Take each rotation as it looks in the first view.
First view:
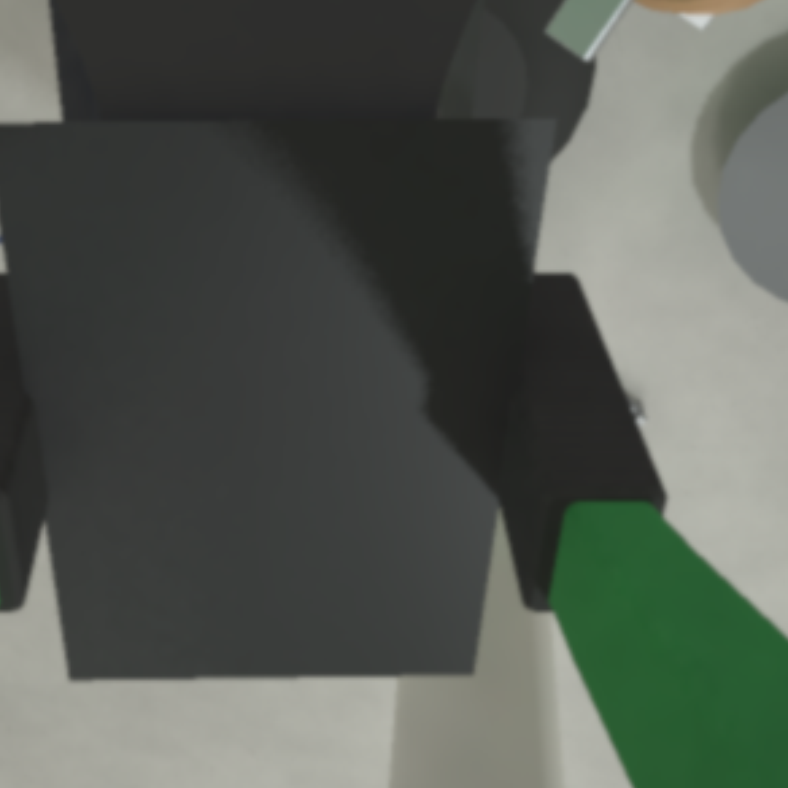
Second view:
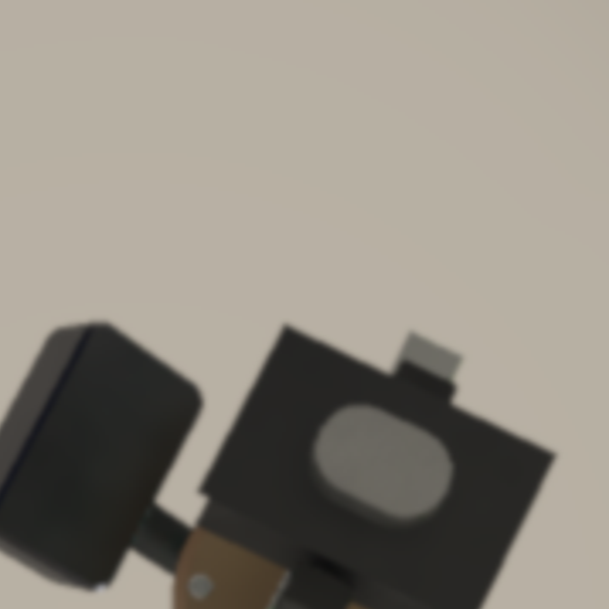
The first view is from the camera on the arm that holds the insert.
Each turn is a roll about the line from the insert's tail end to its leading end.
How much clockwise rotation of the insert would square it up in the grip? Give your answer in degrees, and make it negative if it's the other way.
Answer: 0
